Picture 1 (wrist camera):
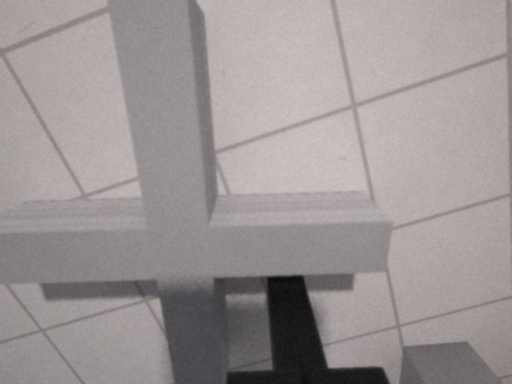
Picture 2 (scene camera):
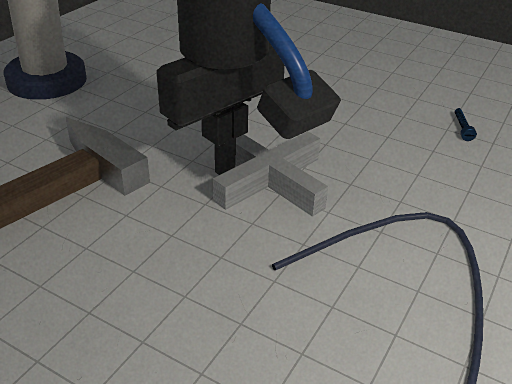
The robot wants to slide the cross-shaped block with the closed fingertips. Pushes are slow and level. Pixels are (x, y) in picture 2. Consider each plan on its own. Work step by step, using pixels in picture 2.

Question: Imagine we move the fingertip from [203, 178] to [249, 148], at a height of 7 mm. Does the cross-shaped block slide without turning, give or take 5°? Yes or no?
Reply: Center of mass: [268, 168]
Looking along the push, its line passes 40 mm left of the center of mass.
Pushing on the left turns it clockwise.
Answer: No

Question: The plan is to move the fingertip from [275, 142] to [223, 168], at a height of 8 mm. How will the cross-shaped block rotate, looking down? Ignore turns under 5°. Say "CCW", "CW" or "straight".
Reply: Center of mass: [268, 168]
Looking along the push, its line passes 32 mm right of the center of mass.
Pushing on the right turns it counterclockwise.
Answer: CCW

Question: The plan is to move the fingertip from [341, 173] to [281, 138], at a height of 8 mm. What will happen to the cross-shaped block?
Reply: Center of mass: [268, 168]
Looking along the push, its line passes 50 mm right of the center of mass.
Pushing on the right turns it counterclockwise.
Answer: It slides, and turns counterclockwise by about 35° (seen from above).

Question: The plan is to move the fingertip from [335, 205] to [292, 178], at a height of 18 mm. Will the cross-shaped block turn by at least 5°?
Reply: Center of mass: [268, 168]
Looking along the push, its line passes 1 mm right of the center of mass.
That leaves almost no lever to turn it.
Answer: No

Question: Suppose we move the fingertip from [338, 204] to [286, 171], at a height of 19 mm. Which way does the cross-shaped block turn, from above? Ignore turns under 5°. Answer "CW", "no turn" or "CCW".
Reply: Center of mass: [268, 168]
Looking along the push, its line passes 2 mm right of the center of mass.
That leaves almost no lever to turn it.
Answer: no turn
